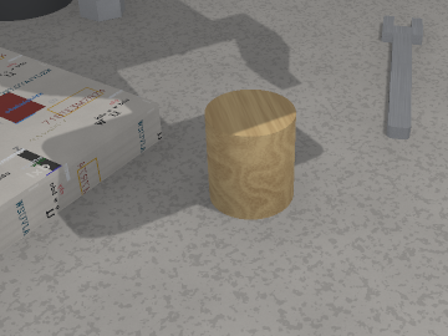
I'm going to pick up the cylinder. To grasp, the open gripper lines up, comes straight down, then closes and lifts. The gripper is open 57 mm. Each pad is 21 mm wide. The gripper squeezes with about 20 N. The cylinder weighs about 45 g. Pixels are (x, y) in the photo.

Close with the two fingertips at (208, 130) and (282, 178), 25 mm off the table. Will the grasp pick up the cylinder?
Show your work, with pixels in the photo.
Way in: clear.
The fingers overlap it by 24 mm from their tips.
Width at the pads: 43 mm
Once gripped, the pads press on it head-on.
Weight: about 45 g
Center of mass: (251, 153), 3 mm horizontally from the middle of where it's gripped
The pads can hold that.
Answer: Yes
